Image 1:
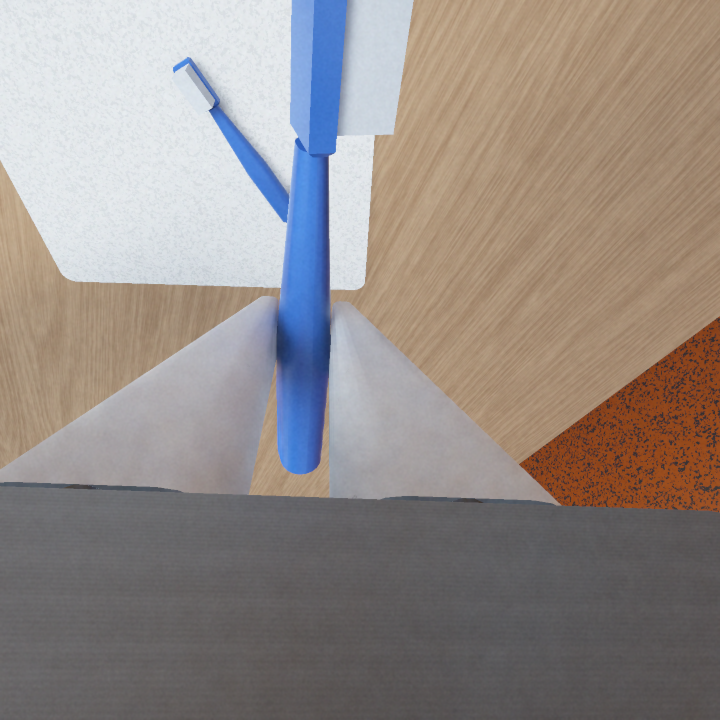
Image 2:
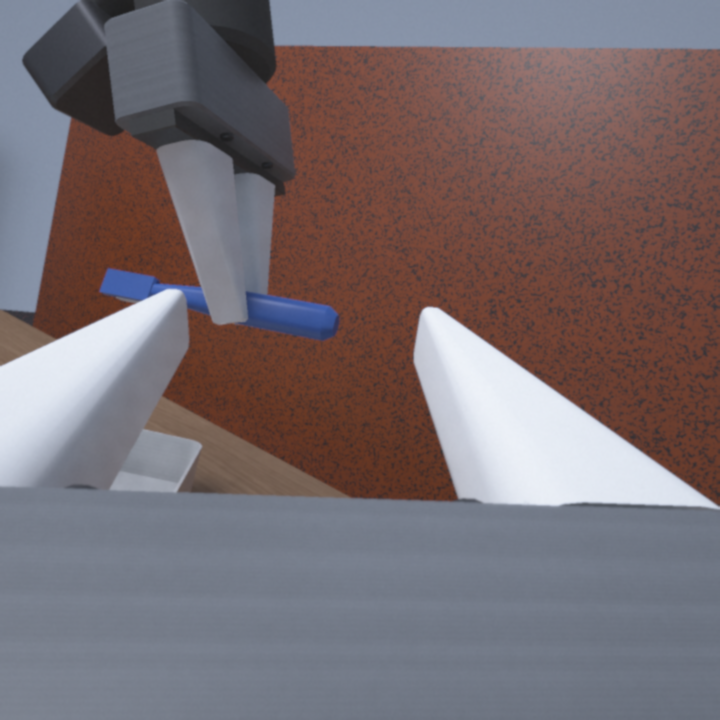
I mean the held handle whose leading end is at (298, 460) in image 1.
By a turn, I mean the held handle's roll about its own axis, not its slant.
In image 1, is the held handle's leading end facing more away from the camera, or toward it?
away
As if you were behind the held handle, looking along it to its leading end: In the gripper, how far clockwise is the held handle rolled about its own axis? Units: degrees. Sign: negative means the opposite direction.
-18
